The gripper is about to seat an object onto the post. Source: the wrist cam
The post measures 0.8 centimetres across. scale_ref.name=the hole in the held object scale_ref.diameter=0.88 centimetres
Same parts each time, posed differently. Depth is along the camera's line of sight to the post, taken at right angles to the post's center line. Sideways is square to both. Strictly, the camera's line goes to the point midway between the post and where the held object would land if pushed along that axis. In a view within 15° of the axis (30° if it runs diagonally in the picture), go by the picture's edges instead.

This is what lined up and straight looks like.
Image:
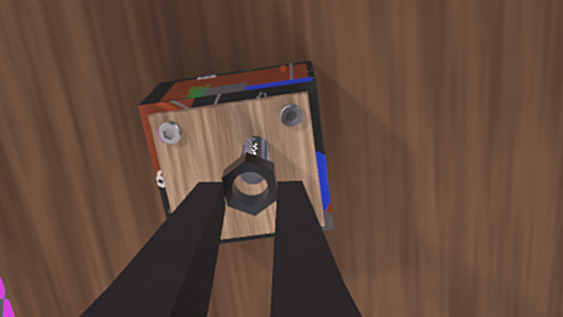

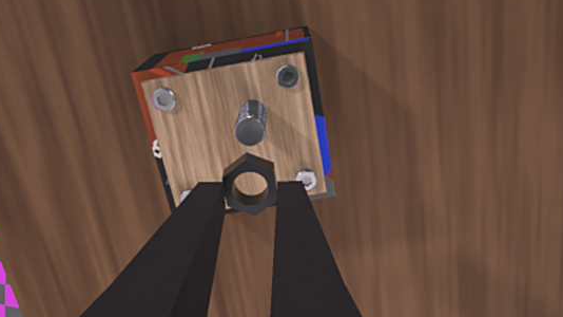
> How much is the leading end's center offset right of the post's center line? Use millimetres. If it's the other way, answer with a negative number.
2.4
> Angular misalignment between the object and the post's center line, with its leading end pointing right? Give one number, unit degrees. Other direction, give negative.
0
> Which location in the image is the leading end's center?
(251, 179)
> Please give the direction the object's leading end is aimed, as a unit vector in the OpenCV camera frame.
[-0.01, -0.42, 0.91]

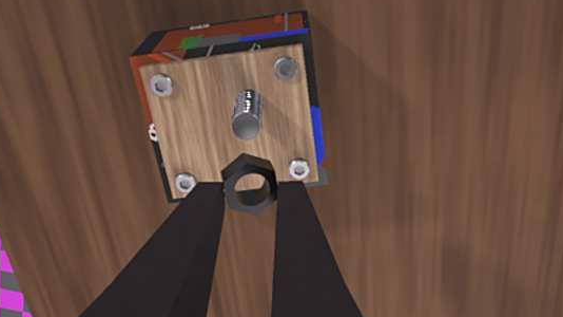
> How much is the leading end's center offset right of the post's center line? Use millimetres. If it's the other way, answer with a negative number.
2.4
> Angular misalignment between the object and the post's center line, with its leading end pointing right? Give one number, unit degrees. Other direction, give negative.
-12
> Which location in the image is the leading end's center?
(247, 178)
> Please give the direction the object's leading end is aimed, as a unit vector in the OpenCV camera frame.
[-0.21, -0.49, 0.85]

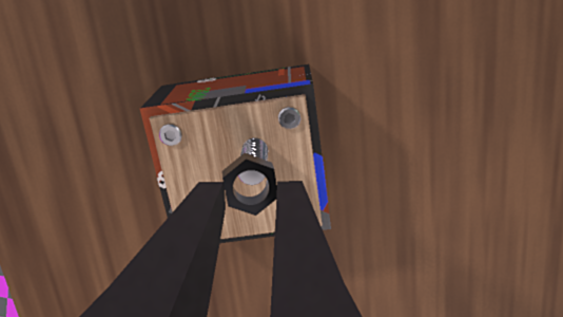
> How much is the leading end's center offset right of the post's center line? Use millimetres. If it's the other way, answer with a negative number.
-0.3
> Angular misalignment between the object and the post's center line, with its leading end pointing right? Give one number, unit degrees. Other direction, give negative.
-6
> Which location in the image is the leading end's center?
(249, 180)
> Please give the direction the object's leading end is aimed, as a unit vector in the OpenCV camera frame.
[-0.12, -0.35, 0.93]

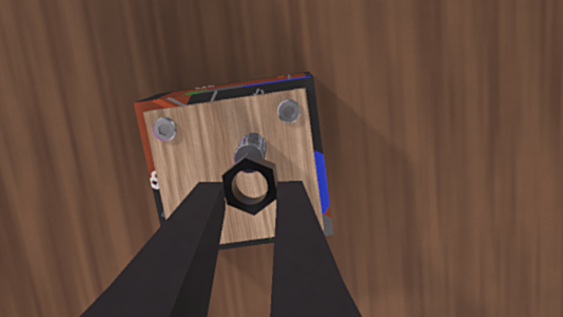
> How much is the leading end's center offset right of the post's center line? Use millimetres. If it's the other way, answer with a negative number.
1.1
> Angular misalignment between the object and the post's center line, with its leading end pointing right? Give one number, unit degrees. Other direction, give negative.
5
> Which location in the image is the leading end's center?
(253, 180)
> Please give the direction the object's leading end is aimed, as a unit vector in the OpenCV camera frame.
[0.07, -0.29, 0.95]

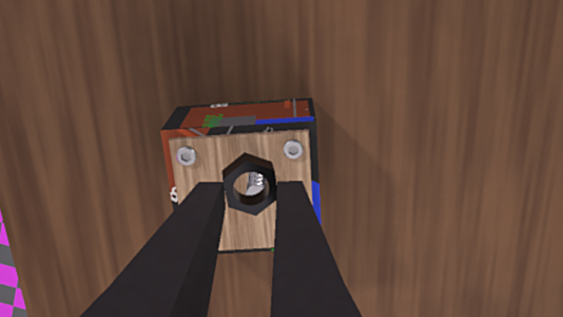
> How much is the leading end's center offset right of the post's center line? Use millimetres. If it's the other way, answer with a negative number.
-3.0
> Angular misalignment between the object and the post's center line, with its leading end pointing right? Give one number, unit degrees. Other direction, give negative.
-7
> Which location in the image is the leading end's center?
(249, 179)
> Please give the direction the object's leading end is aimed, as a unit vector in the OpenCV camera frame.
[-0.13, -0.42, 0.90]

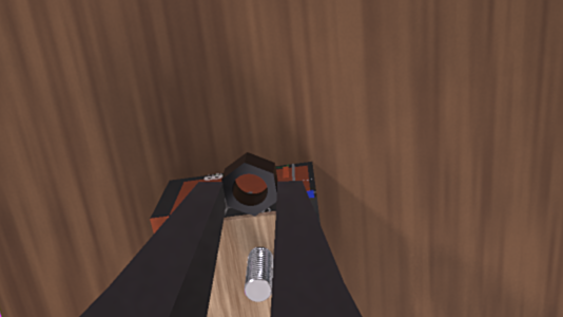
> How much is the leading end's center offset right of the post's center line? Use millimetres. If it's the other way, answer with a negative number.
-4.6
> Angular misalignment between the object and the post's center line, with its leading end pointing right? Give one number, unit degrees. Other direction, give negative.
2
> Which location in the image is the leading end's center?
(252, 178)
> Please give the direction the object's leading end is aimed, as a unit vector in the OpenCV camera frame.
[0.04, -0.50, 0.86]

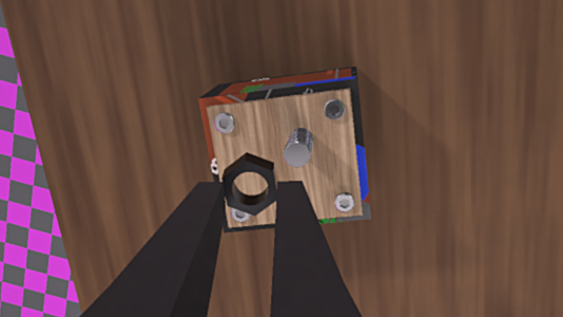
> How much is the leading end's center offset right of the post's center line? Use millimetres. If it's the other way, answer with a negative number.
-8.9
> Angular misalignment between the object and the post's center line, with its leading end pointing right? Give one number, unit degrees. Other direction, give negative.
-6
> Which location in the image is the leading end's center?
(251, 179)
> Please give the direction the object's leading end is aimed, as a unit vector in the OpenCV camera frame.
[-0.01, -0.42, 0.91]
